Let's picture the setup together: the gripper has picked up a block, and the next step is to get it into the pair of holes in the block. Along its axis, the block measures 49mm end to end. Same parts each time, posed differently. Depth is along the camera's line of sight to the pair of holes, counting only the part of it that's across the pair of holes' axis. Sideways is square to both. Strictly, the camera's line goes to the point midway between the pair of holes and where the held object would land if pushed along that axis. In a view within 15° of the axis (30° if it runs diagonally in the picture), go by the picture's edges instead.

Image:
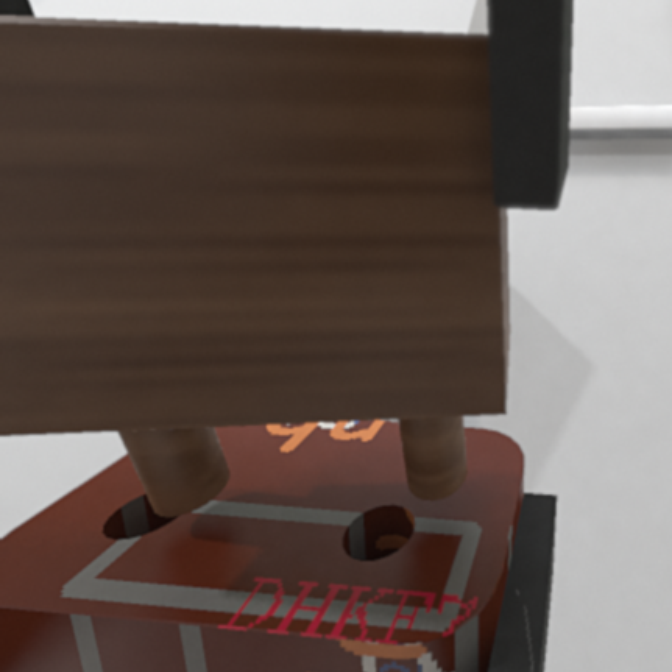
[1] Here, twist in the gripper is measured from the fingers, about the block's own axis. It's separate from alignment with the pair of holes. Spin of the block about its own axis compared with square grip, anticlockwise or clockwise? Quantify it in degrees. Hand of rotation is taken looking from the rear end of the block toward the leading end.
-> anticlockwise, 9 degrees

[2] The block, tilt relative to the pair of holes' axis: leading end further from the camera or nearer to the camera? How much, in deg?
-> further, 8 degrees

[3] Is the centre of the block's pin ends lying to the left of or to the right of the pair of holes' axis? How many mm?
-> right, 6 mm
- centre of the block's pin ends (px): (319, 484)
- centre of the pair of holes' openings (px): (263, 521)
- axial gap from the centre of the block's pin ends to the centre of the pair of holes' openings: 4 mm

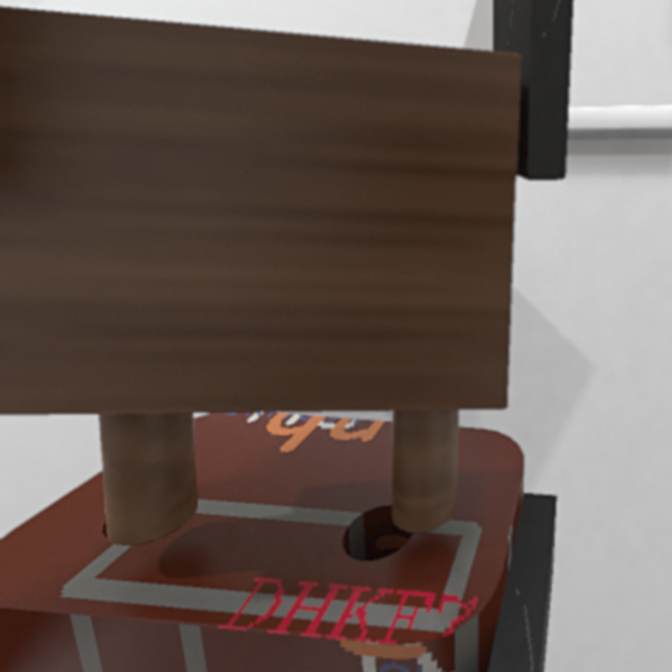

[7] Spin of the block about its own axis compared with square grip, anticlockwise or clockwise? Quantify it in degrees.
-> clockwise, 19 degrees

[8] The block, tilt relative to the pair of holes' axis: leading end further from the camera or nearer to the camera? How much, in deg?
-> nearer, 4 degrees

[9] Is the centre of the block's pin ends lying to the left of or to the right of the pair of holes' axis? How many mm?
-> right, 3 mm

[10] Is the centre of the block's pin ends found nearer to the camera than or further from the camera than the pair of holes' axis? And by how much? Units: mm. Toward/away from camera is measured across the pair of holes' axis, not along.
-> nearer, 5 mm
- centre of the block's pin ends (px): (295, 518)
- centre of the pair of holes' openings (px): (263, 521)
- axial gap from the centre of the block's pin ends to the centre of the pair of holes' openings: 3 mm

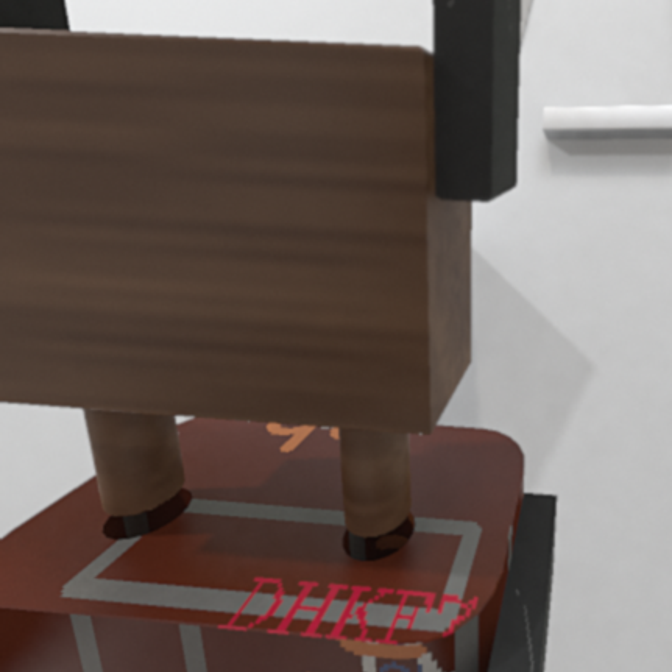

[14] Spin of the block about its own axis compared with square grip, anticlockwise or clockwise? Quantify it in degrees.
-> 0 degrees

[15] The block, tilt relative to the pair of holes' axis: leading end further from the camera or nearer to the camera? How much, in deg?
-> 0 degrees

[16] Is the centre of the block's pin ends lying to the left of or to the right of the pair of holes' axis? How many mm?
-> 0 mm

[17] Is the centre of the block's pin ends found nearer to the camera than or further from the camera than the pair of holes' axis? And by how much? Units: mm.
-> 0 mm
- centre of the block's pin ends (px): (261, 505)
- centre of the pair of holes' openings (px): (263, 521)
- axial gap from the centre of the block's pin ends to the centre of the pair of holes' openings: 2 mm
